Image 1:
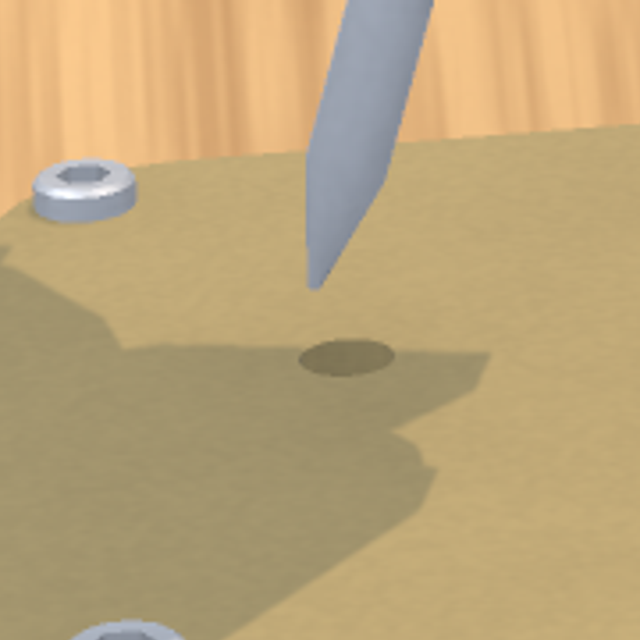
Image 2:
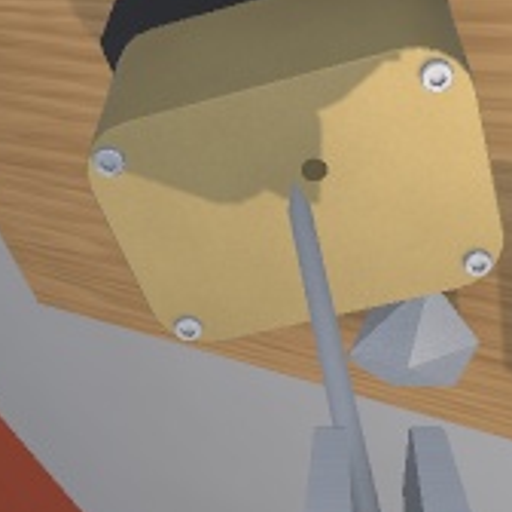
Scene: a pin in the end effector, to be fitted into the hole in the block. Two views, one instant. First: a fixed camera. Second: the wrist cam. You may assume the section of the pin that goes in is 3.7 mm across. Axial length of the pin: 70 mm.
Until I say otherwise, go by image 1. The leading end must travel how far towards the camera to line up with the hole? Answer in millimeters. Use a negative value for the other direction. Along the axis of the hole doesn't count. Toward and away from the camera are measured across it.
-3

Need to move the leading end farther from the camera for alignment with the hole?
yes

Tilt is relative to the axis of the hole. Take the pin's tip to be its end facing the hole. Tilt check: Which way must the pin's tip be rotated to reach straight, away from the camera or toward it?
The tip must be rotated 5.8° away from the camera.

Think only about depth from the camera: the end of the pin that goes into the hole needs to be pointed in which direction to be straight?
Away from the camera

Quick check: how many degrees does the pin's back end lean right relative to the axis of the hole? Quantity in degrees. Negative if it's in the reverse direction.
18.0

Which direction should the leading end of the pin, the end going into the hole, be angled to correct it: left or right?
right

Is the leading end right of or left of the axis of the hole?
left

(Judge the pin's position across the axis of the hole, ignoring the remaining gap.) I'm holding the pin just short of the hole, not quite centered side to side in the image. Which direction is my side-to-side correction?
Rightward.
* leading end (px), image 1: (313, 288)
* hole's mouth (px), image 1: (347, 357)
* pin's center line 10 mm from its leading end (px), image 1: (371, 73)
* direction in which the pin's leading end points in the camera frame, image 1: [-0.25, 0.88, 0.41]
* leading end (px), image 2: (293, 182)
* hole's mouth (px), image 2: (314, 170)
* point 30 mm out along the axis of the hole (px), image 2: (318, 285)
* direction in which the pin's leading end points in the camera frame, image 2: [-0.16, -0.80, 0.58]
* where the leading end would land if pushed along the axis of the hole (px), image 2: (293, 167)
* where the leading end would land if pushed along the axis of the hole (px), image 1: (319, 386)
